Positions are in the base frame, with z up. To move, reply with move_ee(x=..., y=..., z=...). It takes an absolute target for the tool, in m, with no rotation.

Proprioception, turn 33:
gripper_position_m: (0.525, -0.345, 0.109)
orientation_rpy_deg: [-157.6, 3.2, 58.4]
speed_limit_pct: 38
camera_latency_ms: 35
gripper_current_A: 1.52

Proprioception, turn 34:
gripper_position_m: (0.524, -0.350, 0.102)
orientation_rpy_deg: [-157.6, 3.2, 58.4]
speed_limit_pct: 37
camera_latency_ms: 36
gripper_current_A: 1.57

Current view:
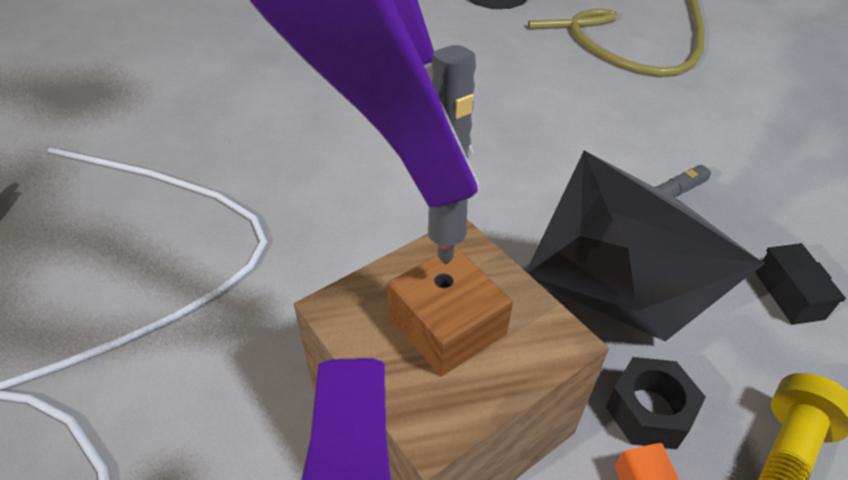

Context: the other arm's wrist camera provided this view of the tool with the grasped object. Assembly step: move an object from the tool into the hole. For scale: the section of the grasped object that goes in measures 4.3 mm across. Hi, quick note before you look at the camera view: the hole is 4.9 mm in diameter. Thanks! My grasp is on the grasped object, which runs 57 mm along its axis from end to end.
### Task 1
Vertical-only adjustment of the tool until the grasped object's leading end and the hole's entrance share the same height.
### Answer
move_ee(x=0.524, y=-0.350, z=0.093)
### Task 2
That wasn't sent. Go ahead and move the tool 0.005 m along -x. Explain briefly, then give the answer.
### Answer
Now at (0.524, -0.350, 0.102)
Move by (-0.005, 0.000, 0.000)
x: 0.524 - 0.005 = 0.519
y: -0.350 + 0.000 = -0.350
z: 0.102 + 0.000 = 0.102
Answer: move_ee(x=0.519, y=-0.350, z=0.102)
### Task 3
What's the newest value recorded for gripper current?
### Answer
1.57 A
